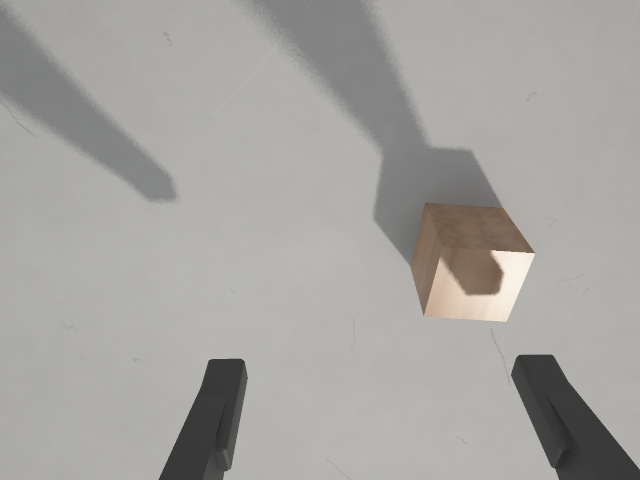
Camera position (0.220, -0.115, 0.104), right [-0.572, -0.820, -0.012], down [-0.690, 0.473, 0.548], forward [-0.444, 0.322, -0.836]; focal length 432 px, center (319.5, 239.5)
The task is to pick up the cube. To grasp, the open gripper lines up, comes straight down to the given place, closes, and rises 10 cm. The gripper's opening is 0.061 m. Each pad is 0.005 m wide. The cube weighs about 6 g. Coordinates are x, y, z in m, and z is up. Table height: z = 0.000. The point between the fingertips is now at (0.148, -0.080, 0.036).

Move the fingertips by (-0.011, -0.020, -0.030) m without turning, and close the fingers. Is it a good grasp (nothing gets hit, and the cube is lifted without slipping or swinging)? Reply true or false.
true

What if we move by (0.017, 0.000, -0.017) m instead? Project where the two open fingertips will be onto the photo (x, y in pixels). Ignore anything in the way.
(214, 275) and (461, 270)
